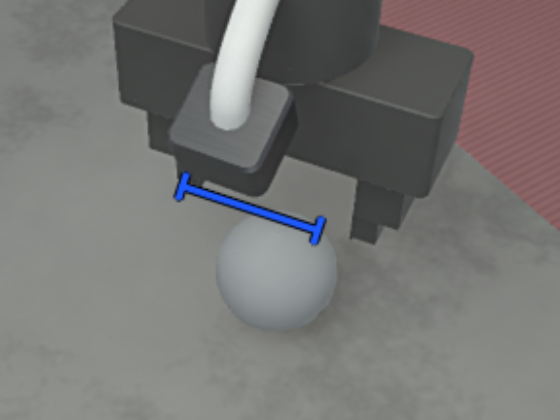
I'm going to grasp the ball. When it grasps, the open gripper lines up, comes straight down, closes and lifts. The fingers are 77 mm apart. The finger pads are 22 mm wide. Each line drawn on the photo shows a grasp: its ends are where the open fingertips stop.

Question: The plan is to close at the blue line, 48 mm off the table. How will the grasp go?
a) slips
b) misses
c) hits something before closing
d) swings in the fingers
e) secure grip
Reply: c
